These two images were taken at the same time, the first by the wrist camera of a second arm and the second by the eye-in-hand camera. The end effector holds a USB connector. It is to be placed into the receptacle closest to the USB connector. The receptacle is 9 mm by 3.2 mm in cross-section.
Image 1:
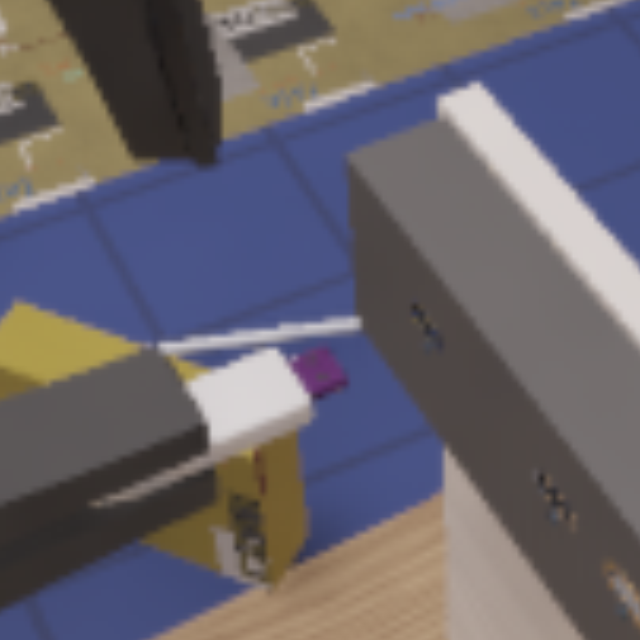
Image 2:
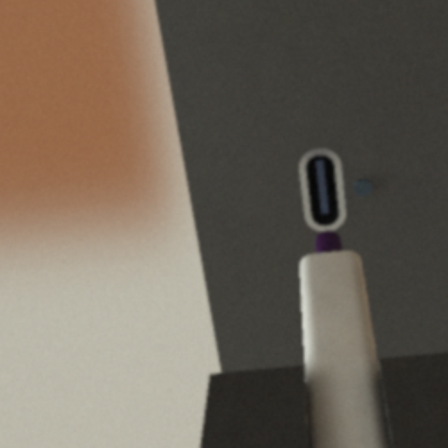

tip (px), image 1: (336, 365)
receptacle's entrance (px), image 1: (427, 326)
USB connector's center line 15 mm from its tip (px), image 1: (244, 404)
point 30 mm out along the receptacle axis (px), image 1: (245, 404)
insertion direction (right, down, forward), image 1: [0.87, -0.38, 0.32]
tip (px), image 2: (330, 266)
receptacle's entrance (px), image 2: (322, 190)
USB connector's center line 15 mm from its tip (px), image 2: (341, 367)
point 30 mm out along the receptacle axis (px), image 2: (341, 365)
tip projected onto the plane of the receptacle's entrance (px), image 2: (322, 190)
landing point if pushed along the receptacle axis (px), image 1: (427, 326)
